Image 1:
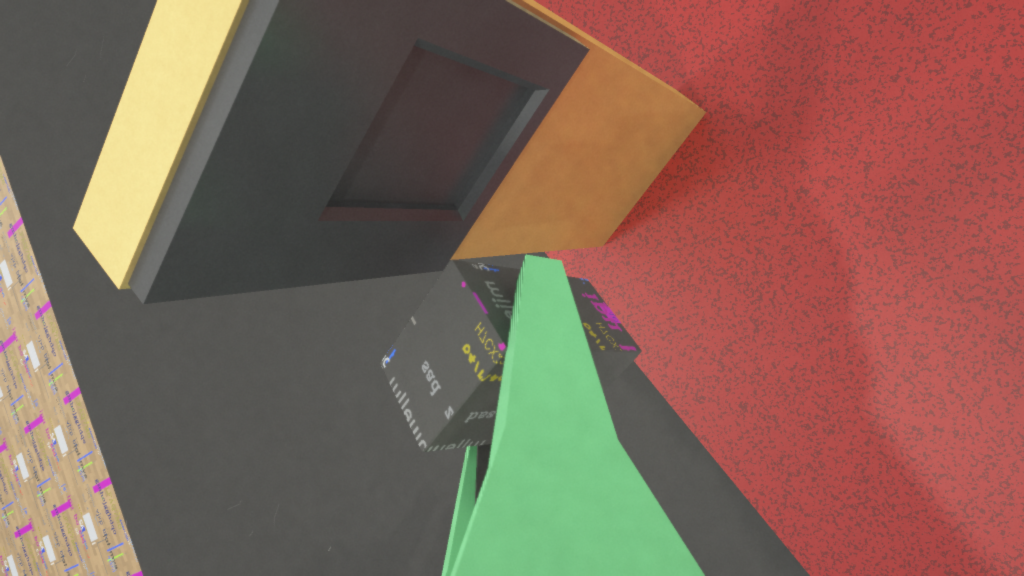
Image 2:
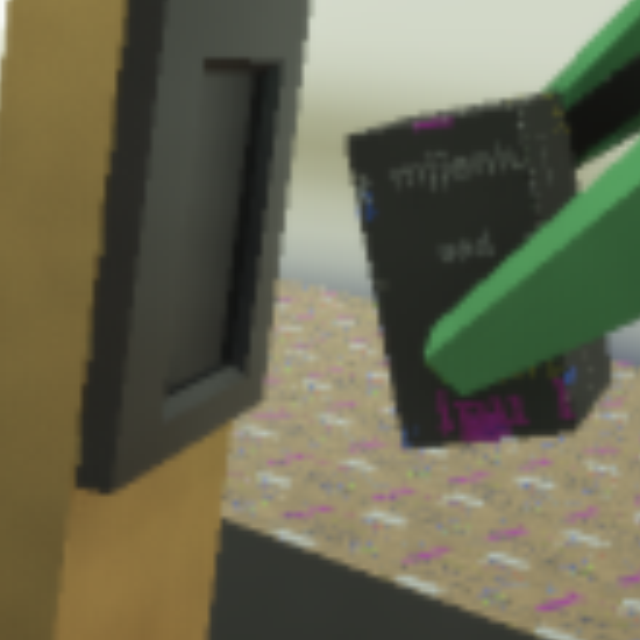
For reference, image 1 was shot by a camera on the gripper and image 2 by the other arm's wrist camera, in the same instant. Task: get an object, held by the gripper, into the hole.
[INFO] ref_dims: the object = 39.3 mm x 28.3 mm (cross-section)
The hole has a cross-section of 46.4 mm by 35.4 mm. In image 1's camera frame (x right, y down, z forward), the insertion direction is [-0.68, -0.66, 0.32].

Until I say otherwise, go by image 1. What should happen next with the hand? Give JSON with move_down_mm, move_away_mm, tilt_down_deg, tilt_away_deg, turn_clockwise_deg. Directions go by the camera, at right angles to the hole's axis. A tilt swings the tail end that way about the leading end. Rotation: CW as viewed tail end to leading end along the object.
{"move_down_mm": -19.5, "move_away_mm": -7.6, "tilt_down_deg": -10, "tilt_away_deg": 15, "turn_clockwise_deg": 3}

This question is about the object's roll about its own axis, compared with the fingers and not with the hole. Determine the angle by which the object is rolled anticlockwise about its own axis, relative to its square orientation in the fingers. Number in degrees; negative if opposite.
-23

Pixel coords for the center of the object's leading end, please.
(488, 317)

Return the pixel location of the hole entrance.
(445, 148)

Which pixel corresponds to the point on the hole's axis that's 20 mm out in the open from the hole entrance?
(509, 206)

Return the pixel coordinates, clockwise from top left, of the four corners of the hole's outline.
(419, 51), (540, 95), (462, 215), (329, 212)

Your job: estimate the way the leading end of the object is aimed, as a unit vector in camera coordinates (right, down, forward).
[-0.47, -0.70, 0.54]

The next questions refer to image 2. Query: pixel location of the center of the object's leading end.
(403, 275)

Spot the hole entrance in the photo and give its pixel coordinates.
(226, 230)

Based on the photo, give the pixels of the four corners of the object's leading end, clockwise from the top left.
(343, 136), (404, 117), (457, 398), (402, 450)

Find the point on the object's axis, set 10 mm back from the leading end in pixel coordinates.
(478, 264)

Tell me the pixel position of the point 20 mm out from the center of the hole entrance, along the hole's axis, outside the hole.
(359, 251)

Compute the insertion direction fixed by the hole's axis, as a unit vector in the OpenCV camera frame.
[-0.94, -0.14, 0.32]

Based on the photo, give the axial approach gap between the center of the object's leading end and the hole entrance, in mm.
30.8 mm

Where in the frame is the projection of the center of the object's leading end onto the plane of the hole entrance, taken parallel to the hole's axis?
(180, 239)

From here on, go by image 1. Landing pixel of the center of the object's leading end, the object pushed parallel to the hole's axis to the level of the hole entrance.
(396, 225)

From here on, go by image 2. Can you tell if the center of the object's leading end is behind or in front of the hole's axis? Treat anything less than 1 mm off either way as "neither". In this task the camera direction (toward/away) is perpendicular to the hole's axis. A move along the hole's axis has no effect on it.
in front

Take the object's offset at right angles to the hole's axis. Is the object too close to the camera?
Yes.
